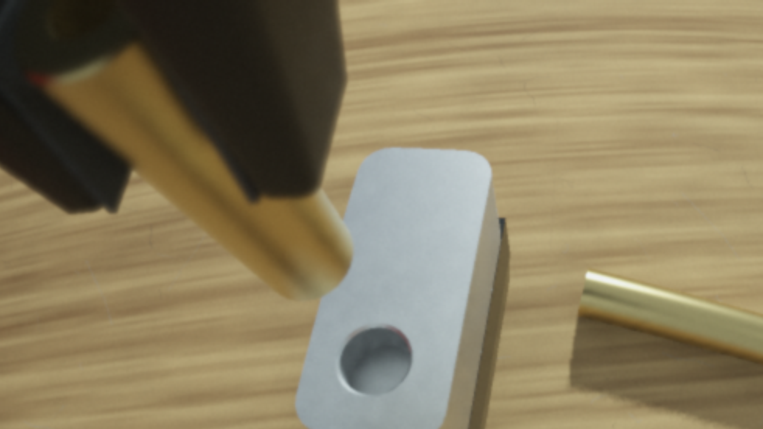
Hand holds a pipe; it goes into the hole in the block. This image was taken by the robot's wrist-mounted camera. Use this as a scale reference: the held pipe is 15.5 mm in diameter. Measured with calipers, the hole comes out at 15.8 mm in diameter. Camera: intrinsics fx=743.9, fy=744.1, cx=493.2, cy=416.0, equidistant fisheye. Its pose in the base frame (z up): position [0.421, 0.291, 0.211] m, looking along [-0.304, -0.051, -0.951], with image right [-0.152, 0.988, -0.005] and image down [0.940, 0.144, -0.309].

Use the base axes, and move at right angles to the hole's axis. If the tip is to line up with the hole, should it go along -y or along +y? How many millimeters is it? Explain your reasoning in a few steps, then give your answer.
Move right ≈ 0.1 mm, along [-0.15, 0.98, 0.08]
Move down in the image ≈ -1.0 mm, along [0.99, 0.15, 0.01]
y: 0.1 × 0.98 + -1.0 × 0.15 = -0.1 mm
Answer: -y, 0.1 mm
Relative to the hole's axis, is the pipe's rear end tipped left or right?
Right
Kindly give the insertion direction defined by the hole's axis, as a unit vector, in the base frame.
[0.00, 0.09, -1.00]
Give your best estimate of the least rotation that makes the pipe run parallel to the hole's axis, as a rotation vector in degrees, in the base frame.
[4, -12, -1]
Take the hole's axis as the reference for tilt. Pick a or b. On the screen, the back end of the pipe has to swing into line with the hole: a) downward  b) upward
b
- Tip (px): [306, 254]
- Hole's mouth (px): [373, 359]
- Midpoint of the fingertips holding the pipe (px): [201, 145]
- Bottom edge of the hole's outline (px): [371, 393]
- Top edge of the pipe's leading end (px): [309, 210]
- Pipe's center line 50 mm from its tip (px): [171, 100]
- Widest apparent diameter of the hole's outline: 73 px
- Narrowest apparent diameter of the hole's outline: 65 px
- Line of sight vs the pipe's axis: 25°
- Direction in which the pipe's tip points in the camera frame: [0.05, 0.11, 0.99]
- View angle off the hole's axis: 27°
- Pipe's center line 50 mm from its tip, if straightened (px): [173, 26]
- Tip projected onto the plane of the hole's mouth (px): [372, 363]
